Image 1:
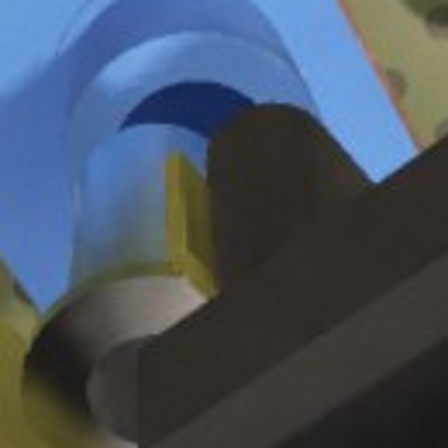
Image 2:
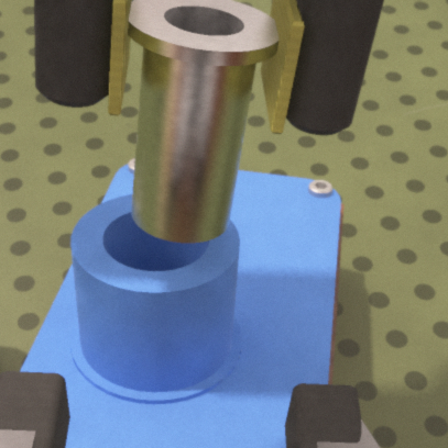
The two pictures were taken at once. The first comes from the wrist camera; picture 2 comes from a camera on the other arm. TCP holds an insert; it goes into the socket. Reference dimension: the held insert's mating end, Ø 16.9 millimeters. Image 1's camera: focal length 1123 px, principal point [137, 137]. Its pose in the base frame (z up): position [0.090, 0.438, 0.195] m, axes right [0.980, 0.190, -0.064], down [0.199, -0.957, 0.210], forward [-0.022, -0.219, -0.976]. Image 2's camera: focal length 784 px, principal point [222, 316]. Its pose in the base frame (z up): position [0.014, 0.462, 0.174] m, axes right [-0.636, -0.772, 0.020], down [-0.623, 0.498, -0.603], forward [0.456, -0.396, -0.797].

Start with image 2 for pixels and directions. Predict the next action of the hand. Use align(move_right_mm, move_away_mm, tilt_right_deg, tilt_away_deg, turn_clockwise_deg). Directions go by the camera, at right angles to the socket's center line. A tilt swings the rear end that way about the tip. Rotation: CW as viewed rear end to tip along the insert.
align(-4.3, 2.4, -5, -2, 0)
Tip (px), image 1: [156, 193]
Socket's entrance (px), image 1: [195, 159]
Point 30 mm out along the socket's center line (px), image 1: [222, 289]
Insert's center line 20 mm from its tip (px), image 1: [157, 299]
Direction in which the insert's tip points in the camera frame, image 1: [0.01, -0.45, 0.89]
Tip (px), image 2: [180, 214]
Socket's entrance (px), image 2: [156, 238]
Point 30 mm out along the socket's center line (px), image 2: [154, 80]
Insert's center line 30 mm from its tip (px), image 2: [201, 42]
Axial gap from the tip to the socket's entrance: 6.8 mm
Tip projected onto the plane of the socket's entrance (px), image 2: [180, 246]
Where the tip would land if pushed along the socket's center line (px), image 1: [153, 168]
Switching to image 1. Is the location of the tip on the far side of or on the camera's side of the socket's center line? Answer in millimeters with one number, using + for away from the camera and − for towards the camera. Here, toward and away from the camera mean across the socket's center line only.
0.3
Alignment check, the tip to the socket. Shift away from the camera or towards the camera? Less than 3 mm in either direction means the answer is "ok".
ok
